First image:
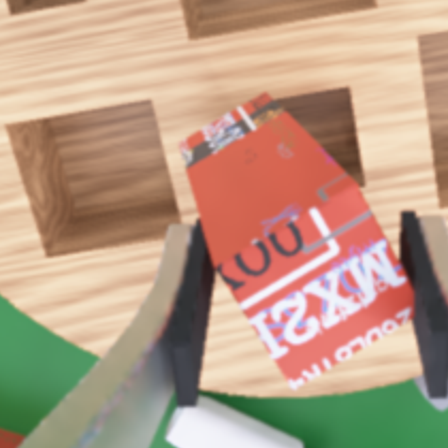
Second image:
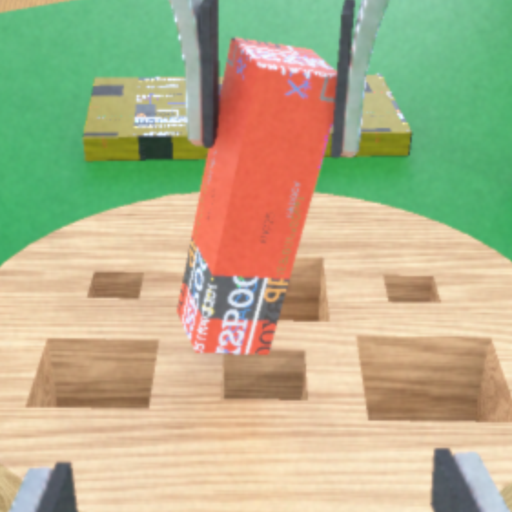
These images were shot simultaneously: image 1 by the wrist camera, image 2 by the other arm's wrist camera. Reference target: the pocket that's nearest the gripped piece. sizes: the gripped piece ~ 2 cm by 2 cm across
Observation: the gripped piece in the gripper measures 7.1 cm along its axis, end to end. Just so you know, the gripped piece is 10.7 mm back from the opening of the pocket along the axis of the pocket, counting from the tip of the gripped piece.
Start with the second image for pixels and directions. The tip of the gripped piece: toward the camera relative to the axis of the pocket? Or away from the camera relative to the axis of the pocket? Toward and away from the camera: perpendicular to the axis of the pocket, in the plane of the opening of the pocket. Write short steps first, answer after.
The second image: tip at [221, 333], pocket at [264, 374]
The first image: tip at [246, 159], pocket at [305, 146]
Let g be the gap along the axis, d the offset away from the second image's camera, and s the offset to the right in the second image
s ≈ -11.5 mm
In the second image it looks 10.3 mm out along the axis: 0.81 g + 0.59 d + 0.02 s = 10.3
In the first image it looks 2.3 mm out along the axis: 0.32 g - 0.93 d - 0.16 s = 2.3
Solving: g = 10.7 mm, d = 3.2 mm
Final answer: away
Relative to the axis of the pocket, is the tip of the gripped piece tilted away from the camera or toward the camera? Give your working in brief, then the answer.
If it were straight, the gripped piece would be seen about 57° from end-on
It's seen about 61° from end-on
Its rear end leans 61 - 57 = 4° away from the camera, so its tip points toward the camera
Final answer: toward
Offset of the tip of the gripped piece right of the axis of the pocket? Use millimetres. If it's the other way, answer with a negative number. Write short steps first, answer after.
Tip at [221, 333], pocket at [264, 374]
Gap along the axis ≈ 10.7 mm
Pushed straight in, it lands at [222, 366]
Its miss has a component of 42.3 px left
Scale that way ≈ 3.69 px/mm
Offset = 42.3 / 3.69 = 11.5 mm
Final answer: -11.5
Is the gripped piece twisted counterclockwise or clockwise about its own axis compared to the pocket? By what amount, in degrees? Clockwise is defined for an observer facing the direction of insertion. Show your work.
Across its tip, its midline runs from [185, 332] to [256, 334]
Matched to the pocket, that would run from [184, 326] to [258, 340]
So it's rolled about 18° counterclockwise
Final answer: counterclockwise, 18 degrees
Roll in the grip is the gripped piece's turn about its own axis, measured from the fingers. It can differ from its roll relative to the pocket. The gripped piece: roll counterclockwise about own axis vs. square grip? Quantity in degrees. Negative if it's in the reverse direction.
+27
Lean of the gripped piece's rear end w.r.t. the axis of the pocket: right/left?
right
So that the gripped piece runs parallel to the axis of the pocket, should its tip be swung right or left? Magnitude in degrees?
right, 12 degrees
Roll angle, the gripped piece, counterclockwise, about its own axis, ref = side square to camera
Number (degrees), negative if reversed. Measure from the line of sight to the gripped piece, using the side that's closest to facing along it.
+23
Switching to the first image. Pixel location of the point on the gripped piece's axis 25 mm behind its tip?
[266, 192]
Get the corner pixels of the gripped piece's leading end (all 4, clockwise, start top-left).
[177, 142], [265, 91], [312, 175], [228, 224]
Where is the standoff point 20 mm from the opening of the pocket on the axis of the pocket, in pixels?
[305, 180]
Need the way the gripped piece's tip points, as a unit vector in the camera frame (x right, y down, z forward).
[-0.19, -0.27, 0.94]
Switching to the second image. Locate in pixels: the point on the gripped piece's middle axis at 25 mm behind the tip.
[242, 247]
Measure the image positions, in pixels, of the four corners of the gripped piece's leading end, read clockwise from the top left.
[176, 312], [245, 315], [268, 355], [195, 353]
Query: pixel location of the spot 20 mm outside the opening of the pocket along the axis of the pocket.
[265, 310]
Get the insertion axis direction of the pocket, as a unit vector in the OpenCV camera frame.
[-0.01, 0.77, 0.64]
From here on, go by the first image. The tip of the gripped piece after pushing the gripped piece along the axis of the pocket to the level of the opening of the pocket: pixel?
[249, 142]
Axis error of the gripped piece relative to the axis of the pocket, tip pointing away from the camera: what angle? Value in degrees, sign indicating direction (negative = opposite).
+7
